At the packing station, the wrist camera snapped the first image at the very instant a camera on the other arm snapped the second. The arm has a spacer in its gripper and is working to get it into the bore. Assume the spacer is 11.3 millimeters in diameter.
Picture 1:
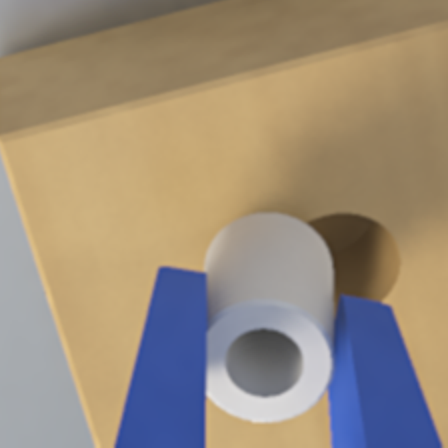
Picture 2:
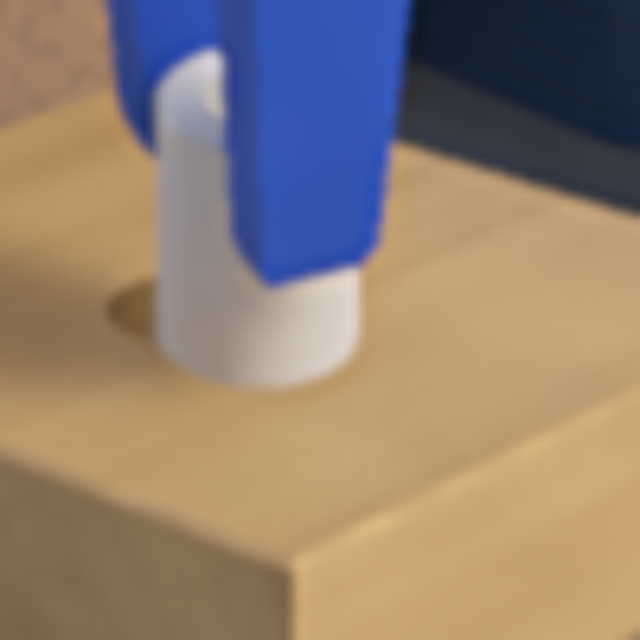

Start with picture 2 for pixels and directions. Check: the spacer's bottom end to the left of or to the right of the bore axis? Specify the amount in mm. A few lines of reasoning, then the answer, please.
Leading end at x=256, y=330, bore at x=206, y=308
Gap along the axis ≈ 1.2 mm
Pushed straight in, it lands at x=256, y=349
Its miss has a component of 49.6 px to the right
Scale that way ≈ 17.61 px/mm
Offset = 49.6 / 17.61 = 2.8 mm
Answer: Right, 2.8 mm

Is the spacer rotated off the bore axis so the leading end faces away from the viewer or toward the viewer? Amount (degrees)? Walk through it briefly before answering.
Leading end at x=256, y=330
10 mm back along its center line: x=259, y=179
If it were straight, that would be at x=255, y=163
The difference has a component of 12.4 px toward the viewer
At about 6.6 px/mm, that's 12.4 / 6.6 = 1.9 mm
Its back end leans asin(1.9 / 10) = 11° that way, so its leading end points away from the viewer
Answer: Away, 11 deg

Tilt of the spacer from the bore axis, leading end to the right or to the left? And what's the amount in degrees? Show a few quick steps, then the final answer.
Leading end at x=256, y=330
10 mm back along its center line: x=259, y=179
If it were straight, that would be at x=255, y=163
The difference has a component of 3.2 px to the right
At about 18.17 px/mm, that's 3.2 / 18.17 = 0.2 mm
Its back end leans asin(0.2 / 10) = 1° that way, so its leading end points to the left
Answer: Left, 1 deg

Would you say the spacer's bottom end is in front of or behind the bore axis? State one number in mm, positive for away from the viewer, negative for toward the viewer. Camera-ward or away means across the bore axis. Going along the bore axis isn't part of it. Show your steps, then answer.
Picture 2: leading end at x=256, y=330, bore at x=206, y=308
Picture 1: leading end at x=268, y=270, bore at x=337, y=268
Let g be the gap along the axis, d the offset away from picture 2's camera, and s the offset to the right in picture 2
s ≈ 2.8 mm
In picture 2 it looks -1.2 mm out along the axis: 0.92 g + 0.39 d = -1.2
In picture 1 it looks -5.9 mm across the axis (right is positive): 0.63 d - 0.78 s = -5.9
Solving: g = 1.2 mm, d = -5.9 mm
Answer: -5.9
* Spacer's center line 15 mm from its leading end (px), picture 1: x=264, y=360
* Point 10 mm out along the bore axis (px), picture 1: x=358, y=334
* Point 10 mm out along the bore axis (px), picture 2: x=205, y=145
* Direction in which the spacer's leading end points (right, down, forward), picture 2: [-0.01, 0.84, 0.55]
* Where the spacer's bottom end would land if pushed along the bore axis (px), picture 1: x=266, y=262
